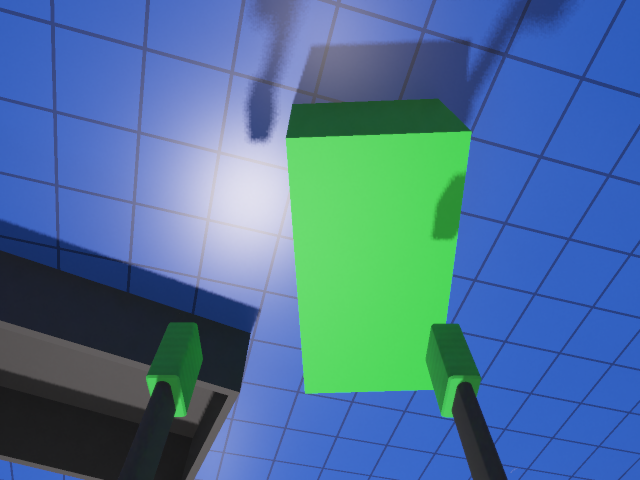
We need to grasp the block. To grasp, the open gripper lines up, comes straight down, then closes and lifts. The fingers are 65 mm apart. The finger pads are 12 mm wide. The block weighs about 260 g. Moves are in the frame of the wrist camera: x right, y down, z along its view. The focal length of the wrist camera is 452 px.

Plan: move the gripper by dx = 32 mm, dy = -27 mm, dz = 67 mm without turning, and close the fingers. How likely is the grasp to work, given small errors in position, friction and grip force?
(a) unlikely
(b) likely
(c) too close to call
a

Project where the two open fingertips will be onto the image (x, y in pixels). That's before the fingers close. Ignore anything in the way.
(314, 243) and (463, 244)

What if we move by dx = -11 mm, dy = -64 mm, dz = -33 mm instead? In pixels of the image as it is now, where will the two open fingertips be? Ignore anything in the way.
(107, 76) and (411, 79)

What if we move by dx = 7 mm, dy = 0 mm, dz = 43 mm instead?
(249, 316) and (419, 316)
